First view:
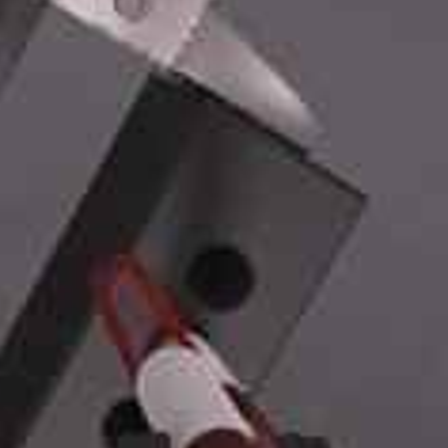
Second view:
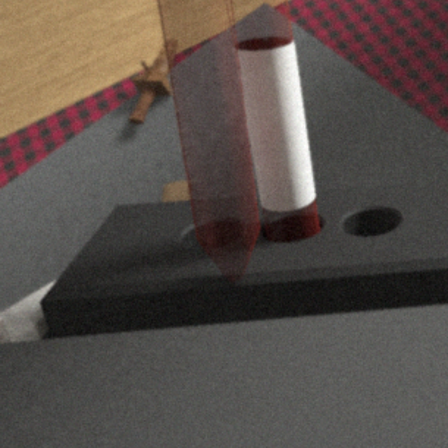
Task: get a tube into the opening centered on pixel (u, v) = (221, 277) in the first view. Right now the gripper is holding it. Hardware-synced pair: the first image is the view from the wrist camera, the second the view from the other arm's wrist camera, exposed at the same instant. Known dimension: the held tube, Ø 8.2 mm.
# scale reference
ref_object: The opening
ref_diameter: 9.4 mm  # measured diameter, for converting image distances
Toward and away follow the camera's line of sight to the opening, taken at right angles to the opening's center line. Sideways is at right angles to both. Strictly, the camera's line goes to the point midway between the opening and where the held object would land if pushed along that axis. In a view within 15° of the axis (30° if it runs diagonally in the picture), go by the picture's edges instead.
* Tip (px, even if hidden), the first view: (112, 270)
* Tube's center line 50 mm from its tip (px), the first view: (175, 385)
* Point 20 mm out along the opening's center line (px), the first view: (253, 309)
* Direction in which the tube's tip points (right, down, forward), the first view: [-0.25, -0.39, 0.88]
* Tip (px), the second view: (235, 277)
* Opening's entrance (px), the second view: (212, 232)
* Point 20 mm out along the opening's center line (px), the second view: (187, 114)
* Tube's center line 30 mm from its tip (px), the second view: (205, 69)
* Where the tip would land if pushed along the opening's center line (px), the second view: (235, 279)
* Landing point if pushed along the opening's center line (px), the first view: (112, 270)
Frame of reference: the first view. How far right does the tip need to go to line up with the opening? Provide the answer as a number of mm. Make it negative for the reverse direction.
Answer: 15.3
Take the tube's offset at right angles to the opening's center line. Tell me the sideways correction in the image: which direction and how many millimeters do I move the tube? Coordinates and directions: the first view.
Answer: Right, 15.3 mm
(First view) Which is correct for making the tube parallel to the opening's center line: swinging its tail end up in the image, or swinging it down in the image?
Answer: Up
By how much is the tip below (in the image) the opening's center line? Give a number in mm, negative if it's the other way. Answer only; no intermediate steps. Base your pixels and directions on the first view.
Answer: -1.9
